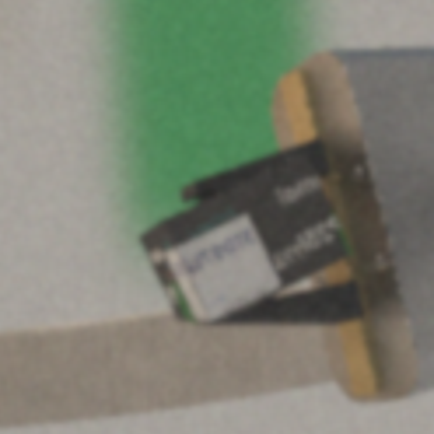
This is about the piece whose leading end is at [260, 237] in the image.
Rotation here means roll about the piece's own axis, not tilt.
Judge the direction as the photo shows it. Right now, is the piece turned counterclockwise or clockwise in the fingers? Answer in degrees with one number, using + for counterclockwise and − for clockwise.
14
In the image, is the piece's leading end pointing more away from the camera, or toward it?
toward
